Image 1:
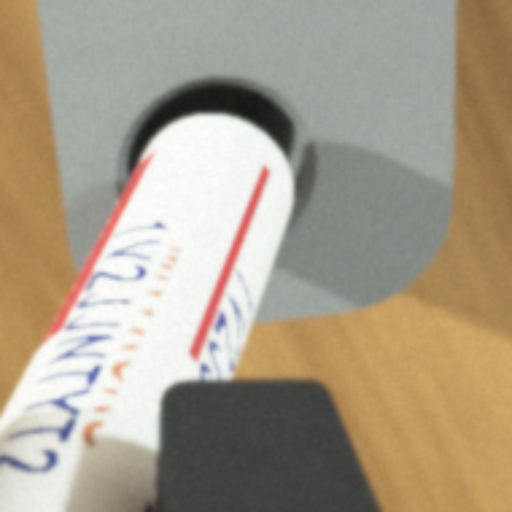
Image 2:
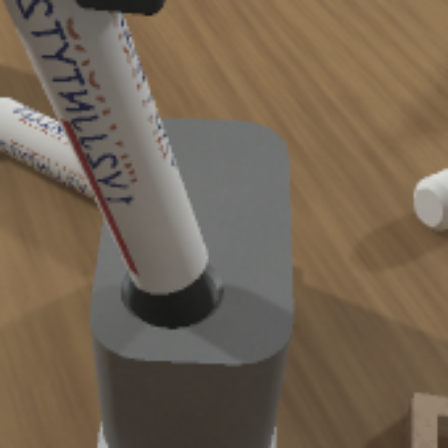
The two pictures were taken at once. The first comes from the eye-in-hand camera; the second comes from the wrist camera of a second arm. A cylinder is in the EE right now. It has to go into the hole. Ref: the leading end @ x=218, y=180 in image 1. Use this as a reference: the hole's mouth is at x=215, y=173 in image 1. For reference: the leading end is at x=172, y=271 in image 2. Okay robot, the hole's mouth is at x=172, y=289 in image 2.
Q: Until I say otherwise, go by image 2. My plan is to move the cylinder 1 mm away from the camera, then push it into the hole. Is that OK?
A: No. That move goes the wrong way. Tilt the cylinder's tail end 16° right, pivoting on its leading end. Move the cylinder 1 mm toward the camera. Then push it straight in.
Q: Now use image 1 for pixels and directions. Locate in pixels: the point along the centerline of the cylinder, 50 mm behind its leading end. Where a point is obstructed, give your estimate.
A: x=84, y=484
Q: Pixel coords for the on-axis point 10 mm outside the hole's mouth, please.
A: x=226, y=218
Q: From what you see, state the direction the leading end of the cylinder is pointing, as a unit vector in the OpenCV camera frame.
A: [0.28, -0.58, 0.77]
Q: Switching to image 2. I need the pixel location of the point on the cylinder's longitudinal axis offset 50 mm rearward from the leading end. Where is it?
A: x=73, y=29
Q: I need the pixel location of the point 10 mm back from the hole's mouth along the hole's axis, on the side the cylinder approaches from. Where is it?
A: x=172, y=252
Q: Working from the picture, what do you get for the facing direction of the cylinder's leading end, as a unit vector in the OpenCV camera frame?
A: [0.28, 0.58, 0.76]
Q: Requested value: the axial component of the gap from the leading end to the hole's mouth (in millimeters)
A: 4 mm
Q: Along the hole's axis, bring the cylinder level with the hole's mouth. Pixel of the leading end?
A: x=172, y=285
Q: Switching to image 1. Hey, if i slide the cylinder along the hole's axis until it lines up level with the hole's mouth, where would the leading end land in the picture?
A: x=214, y=163
